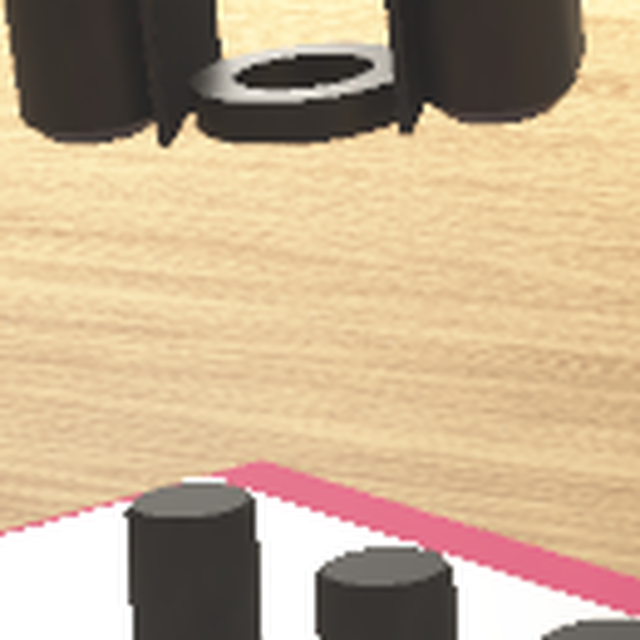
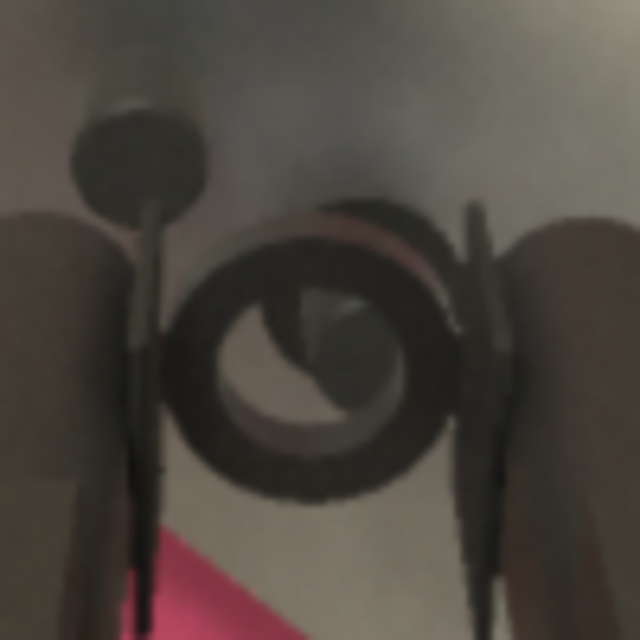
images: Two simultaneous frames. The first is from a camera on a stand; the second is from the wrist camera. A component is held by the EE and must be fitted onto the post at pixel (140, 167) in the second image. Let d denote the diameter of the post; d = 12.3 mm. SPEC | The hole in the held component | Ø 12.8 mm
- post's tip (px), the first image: (190, 499)
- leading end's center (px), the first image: (307, 115)
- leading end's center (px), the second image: (309, 343)
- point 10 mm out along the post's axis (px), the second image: (137, 207)
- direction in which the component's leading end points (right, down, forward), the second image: [0.00, -0.29, 0.96]
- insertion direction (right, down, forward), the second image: [-0.04, -0.21, 0.98]
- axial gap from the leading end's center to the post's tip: 36.2 mm
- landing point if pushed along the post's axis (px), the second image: (283, 169)
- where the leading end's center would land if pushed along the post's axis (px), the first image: (325, 500)
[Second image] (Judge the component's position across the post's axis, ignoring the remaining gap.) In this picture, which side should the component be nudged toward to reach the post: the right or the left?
It should be nudged toward the left.
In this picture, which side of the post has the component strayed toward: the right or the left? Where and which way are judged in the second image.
It has strayed toward the right.
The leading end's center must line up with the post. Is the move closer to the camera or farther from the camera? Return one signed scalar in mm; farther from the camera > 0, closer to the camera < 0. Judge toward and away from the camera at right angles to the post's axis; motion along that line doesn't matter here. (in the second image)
-0.8
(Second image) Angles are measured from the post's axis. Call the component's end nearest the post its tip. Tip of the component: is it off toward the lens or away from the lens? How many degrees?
Toward the lens, 4°
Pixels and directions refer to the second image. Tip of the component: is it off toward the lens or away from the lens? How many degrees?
Toward the lens, 4°
